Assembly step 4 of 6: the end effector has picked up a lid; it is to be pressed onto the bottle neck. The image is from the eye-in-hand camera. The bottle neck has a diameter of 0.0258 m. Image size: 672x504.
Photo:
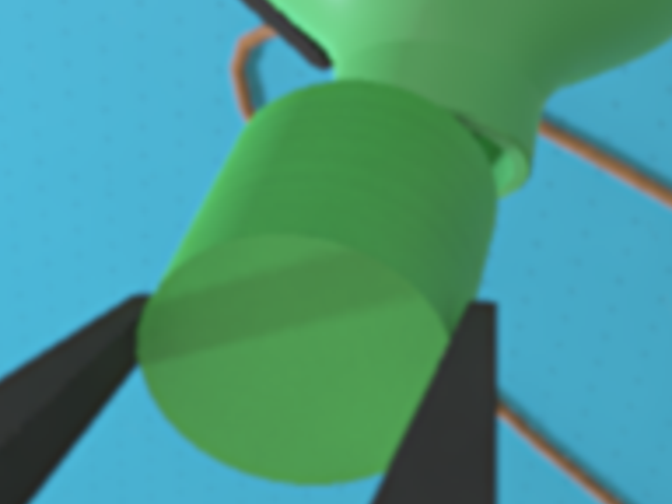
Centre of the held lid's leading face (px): [363, 195]
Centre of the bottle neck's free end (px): [426, 159]
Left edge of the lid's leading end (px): [228, 165]
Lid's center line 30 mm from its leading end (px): [299, 360]
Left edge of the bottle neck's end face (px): [324, 141]
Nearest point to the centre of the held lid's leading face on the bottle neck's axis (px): [415, 217]
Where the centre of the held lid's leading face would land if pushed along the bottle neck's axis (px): [376, 137]
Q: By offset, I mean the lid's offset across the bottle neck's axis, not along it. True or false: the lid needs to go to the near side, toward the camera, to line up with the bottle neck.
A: False
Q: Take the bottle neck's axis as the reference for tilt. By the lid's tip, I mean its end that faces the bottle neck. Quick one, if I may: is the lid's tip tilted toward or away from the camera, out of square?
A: Away
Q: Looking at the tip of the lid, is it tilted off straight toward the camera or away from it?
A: Away
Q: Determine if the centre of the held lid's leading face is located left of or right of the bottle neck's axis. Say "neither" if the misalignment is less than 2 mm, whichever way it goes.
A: Left
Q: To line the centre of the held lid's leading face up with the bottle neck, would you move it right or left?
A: Right
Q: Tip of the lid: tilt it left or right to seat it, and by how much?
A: Left by 5°
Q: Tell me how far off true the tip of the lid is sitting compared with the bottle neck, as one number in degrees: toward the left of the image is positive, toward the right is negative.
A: -5°
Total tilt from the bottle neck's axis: 29°
